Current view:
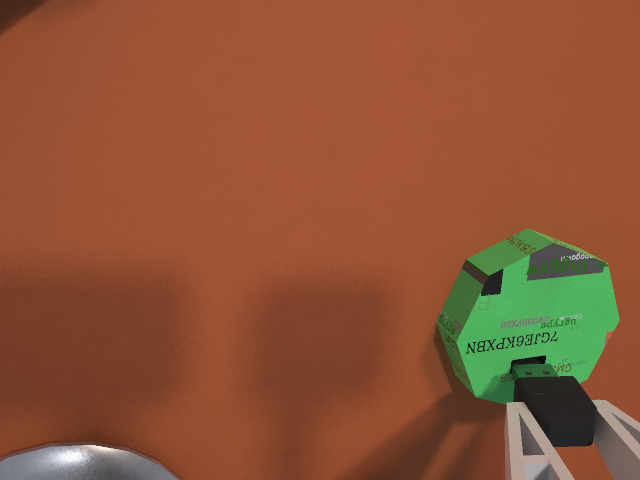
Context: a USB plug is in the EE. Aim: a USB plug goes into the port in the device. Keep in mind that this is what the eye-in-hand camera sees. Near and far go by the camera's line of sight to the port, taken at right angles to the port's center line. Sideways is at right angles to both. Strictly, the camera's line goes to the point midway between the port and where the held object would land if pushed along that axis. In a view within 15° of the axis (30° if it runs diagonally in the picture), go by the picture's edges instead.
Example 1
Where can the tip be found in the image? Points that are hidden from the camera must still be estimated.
(530, 370)
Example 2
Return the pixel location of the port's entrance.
(528, 364)
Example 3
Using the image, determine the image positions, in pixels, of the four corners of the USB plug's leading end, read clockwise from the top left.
(512, 364), (550, 363), (549, 375), (511, 376)
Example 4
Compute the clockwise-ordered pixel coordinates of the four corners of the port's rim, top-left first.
(511, 360), (546, 355), (544, 369), (509, 374)
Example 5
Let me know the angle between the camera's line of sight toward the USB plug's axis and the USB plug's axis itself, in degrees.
35°
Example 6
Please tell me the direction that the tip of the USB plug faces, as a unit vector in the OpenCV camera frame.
[-0.01, -0.33, 0.94]
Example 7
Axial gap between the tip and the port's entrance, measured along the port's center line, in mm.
1.7 mm
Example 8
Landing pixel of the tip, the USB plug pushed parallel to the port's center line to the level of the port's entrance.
(527, 367)
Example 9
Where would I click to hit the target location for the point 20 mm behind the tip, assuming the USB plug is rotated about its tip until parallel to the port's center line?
(570, 405)
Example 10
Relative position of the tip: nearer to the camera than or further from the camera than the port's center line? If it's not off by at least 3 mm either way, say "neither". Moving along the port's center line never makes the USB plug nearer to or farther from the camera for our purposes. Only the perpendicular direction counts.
neither
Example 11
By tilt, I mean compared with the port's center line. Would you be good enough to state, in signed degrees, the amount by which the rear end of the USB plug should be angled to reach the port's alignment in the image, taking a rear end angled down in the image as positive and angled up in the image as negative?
-10°
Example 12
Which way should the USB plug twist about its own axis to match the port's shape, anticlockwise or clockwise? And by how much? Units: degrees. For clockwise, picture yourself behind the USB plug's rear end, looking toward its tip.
clockwise, 2°
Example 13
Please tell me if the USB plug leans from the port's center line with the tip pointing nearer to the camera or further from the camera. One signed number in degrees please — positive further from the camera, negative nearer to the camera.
12
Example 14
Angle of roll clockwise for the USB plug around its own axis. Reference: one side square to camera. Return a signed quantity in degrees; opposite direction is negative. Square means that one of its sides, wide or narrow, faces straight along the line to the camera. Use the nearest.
31
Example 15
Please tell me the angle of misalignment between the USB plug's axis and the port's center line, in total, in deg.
15°
